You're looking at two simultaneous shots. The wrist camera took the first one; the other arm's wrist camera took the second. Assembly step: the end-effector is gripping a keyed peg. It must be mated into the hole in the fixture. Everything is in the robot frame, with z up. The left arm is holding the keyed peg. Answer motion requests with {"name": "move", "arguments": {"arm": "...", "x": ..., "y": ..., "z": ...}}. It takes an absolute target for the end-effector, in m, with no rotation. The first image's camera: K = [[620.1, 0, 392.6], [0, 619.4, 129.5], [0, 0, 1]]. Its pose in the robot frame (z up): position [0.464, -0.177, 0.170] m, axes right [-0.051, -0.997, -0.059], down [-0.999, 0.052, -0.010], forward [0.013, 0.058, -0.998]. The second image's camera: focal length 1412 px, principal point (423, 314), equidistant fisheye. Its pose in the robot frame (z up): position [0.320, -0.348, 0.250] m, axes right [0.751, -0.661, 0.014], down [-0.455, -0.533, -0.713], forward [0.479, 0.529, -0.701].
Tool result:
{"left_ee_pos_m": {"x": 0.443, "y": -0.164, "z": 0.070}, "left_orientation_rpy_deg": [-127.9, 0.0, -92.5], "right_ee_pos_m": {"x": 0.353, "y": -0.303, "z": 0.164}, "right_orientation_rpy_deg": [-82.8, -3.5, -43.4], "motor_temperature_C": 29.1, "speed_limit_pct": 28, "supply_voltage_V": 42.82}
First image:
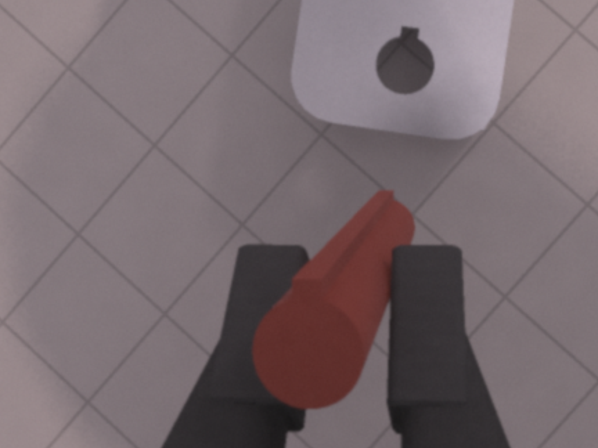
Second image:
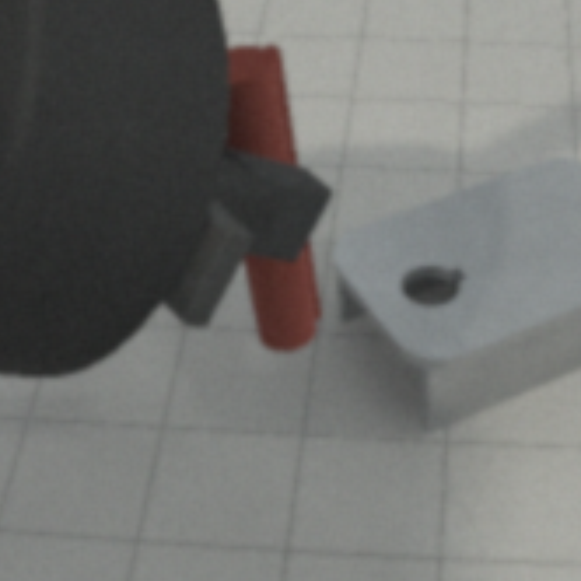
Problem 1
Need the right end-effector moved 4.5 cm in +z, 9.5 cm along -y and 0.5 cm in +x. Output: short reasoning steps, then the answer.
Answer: Now at {"x": 0.353, "y": -0.303, "z": 0.164}
Move by {"x": 0.005, "y": -0.095, "z": 0.045}
x: 0.353 + 0.005 = 0.358
y: -0.303 - 0.095 = -0.398
z: 0.164 + 0.045 = 0.209
Answer: {"name": "move", "arguments": {"arm": "right", "x": 0.358, "y": -0.398, "z": 0.209}}

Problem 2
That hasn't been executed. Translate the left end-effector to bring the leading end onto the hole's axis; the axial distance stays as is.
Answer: {"name": "move", "arguments": {"arm": "left", "x": 0.480, "y": -0.170, "z": 0.070}}
